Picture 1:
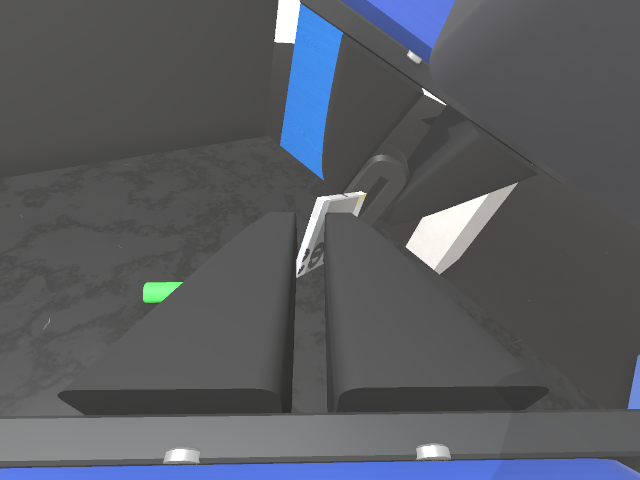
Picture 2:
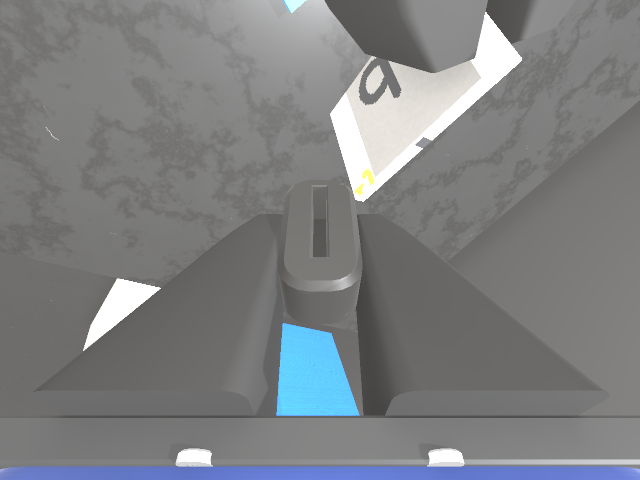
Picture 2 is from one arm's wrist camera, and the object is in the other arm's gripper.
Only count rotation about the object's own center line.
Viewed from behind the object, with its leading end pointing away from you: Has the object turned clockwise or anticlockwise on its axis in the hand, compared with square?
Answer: Clockwise
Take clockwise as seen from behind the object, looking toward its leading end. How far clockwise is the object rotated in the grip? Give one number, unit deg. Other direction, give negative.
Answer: 20
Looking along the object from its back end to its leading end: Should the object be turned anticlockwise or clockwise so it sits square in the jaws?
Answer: Anticlockwise
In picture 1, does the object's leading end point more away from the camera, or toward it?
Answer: Away
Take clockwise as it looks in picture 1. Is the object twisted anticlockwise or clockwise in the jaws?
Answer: Clockwise
